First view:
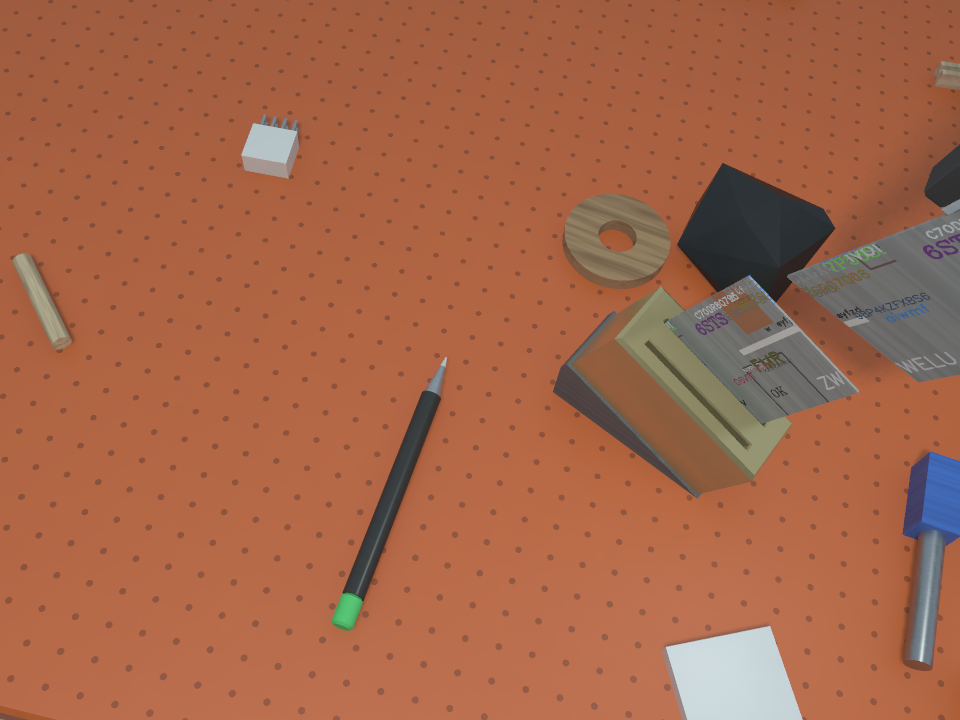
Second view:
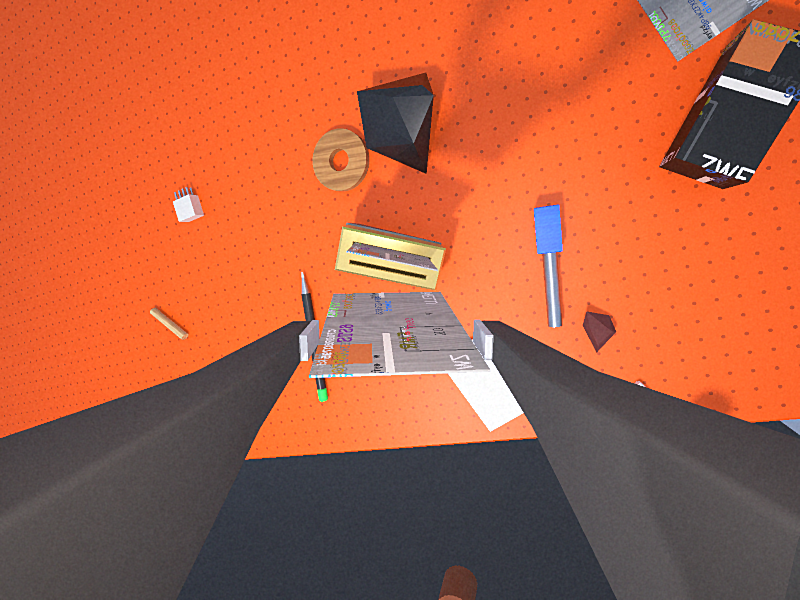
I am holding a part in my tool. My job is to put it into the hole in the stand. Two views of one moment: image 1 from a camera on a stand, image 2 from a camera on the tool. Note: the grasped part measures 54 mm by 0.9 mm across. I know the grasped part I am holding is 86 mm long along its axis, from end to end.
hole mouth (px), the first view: [698, 394]
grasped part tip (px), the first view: [853, 329]
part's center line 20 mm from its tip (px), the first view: [904, 315]
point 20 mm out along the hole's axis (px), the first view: [729, 382]
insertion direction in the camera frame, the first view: [-0.34, 0.25, 0.91]
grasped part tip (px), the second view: [387, 293]
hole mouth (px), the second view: [388, 269]
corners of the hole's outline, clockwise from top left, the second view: [350, 260], [426, 275], [425, 279], [349, 263]
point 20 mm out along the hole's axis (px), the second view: [388, 274]
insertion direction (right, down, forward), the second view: [-0.03, -0.22, 0.97]
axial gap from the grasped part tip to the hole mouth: 84.1 mm
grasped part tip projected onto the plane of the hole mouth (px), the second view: [387, 269]
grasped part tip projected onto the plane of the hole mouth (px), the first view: [698, 393]
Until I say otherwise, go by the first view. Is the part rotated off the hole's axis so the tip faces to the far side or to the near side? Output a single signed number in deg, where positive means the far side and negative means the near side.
2
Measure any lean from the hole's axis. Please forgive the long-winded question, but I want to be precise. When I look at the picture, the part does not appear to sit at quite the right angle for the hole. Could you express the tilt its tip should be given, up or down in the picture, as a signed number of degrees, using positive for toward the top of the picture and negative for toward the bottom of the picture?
-5°
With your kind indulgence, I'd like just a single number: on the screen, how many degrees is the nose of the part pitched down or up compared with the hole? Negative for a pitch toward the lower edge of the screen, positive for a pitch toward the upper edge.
+5°
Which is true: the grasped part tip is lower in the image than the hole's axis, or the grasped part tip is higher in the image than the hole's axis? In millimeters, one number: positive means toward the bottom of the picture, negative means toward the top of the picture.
-0.5
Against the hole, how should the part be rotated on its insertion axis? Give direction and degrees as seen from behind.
Clockwise 12°
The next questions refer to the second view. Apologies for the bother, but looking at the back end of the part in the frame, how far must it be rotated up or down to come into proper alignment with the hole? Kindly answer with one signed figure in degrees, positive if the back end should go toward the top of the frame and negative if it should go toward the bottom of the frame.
+4°
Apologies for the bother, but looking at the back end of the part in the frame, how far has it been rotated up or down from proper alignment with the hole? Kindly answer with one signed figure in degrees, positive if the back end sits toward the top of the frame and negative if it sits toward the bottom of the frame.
-4°
